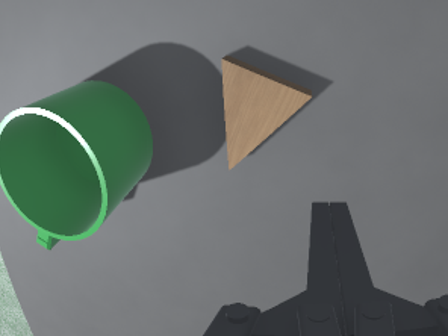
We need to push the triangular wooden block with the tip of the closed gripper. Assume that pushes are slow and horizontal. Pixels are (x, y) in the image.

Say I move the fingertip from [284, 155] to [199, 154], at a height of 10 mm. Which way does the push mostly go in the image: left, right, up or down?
left

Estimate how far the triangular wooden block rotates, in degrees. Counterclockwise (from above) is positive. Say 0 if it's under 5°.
-25
